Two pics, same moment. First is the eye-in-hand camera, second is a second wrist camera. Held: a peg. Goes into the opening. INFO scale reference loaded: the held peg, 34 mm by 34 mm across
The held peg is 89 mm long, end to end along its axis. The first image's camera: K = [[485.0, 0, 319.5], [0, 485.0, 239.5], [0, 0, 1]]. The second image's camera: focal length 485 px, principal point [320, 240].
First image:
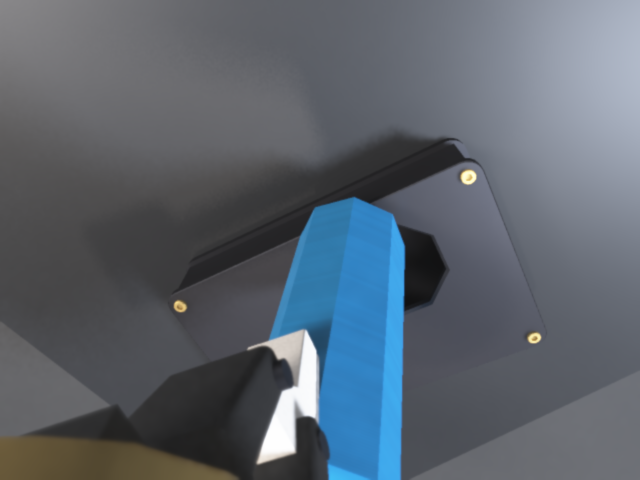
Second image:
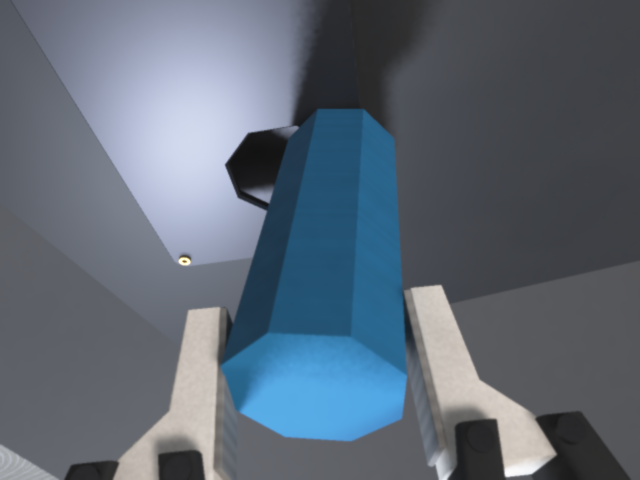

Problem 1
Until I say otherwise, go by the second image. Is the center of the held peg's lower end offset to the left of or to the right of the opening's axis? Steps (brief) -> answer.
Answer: Leading end at [341, 157], opening at [285, 173]
Gap along the axis ≈ 4.0 mm
Pushed straight in, it lands at [340, 149]
Its miss has a component of 56.6 px to the right
Scale that way ≈ 2.9 px/mm
Offset = 56.6 / 2.9 = 19.5 mm
Final answer: Right
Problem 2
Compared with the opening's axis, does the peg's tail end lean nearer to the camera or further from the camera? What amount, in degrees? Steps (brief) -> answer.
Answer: Leading end at [341, 157]
50 mm back along its center line: [329, 256]
If it were straight, that would be at [355, 278]
The difference has a component of 20.0 px nearer to the camera
At about 2.36 px/mm, that's 20.0 / 2.36 = 8.5 mm
Its tail end leans asin(8.5 / 50) = 10° that way, so its leading end points further from the camera
Final answer: 10 degrees nearer
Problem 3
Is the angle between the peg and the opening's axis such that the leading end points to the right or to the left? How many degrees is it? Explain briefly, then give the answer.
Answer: Leading end at [341, 157]
50 mm back along its center line: [329, 256]
If it were straight, that would be at [355, 278]
The difference has a component of 25.4 px to the left
At about 3.87 px/mm, that's 25.4 / 3.87 = 6.6 mm
Its tail end leans asin(6.6 / 50) = 8° that way, so its leading end points to the right
Final answer: 8 degrees right
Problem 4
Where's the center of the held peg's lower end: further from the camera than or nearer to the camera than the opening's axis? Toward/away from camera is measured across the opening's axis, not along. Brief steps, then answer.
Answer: The second image: leading end at [341, 157], opening at [285, 173]
The first image: leading end at [351, 241], opening at [392, 273]
Let g be the gap along the axis, d the offset away from the second image's camera, and s the offset to the right in the second image
s ≈ 19.5 mm
In the second image it looks -5.7 mm out along the axis: 0.66 g + 0.75 d - 0.06 s = -5.7
In the first image it looks -11.9 mm across the axis (right is positive): 0.99 d - 0.13 s = -11.9
Solving: g = 3.9 mm, d = -9.5 mm
Final answer: Nearer
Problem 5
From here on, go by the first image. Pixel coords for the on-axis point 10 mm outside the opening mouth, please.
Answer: [395, 287]
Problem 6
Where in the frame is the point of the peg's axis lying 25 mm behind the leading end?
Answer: [343, 290]
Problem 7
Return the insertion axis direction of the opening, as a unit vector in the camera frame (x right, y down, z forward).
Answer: [0.04, -0.45, 0.89]
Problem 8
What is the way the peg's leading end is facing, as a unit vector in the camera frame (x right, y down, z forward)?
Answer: [0.15, -0.60, 0.78]
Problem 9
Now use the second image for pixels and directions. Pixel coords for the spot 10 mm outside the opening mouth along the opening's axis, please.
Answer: [284, 193]
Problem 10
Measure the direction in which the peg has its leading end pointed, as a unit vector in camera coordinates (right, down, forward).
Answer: [0.09, -0.63, 0.77]
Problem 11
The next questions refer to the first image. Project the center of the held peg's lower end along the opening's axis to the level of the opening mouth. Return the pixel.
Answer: [351, 236]
